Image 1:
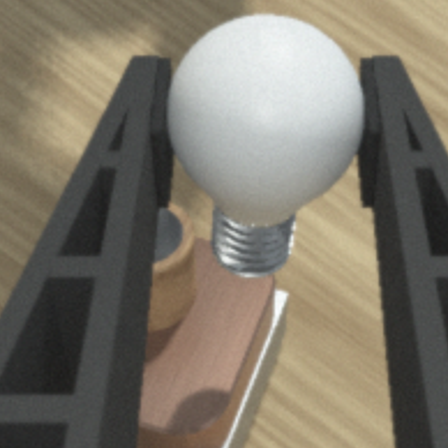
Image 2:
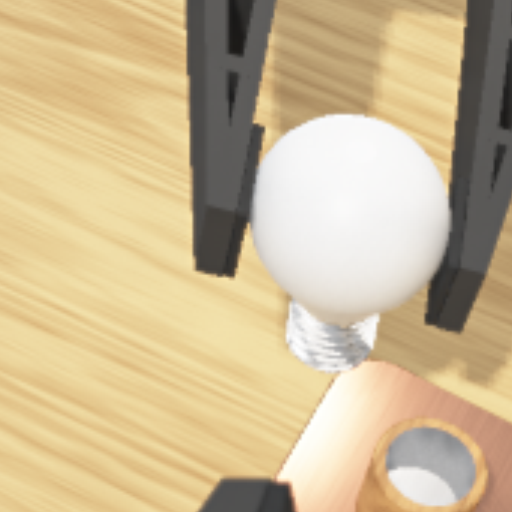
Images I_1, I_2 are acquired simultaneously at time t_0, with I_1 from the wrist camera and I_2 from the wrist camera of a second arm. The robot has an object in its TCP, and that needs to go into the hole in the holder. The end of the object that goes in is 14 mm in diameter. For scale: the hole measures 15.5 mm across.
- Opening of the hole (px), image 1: [142, 233]
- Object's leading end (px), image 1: [250, 248]
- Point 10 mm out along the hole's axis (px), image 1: [138, 197]
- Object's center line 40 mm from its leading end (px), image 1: [270, 70]
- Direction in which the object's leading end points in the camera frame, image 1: [-0.08, 0.73, 0.68]
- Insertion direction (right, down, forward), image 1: [-0.02, 0.74, 0.67]
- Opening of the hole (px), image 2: [431, 466]
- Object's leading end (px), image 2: [329, 340]
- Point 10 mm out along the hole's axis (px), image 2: [444, 435]
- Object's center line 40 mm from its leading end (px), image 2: [356, 179]
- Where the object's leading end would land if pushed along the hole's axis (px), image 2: [319, 377]
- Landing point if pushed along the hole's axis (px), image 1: [250, 289]
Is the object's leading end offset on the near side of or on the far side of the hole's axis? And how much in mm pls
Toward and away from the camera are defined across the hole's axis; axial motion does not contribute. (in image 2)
Far side, 9.3 mm
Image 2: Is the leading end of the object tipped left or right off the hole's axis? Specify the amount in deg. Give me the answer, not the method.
Right, 4°
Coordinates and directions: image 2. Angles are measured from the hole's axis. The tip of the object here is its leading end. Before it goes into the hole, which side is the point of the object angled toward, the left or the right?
It's angled toward the right.
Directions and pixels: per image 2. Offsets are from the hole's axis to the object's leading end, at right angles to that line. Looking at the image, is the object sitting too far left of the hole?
Yes
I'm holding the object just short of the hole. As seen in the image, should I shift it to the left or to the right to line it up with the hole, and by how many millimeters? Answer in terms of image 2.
To the right, 22.4 mm
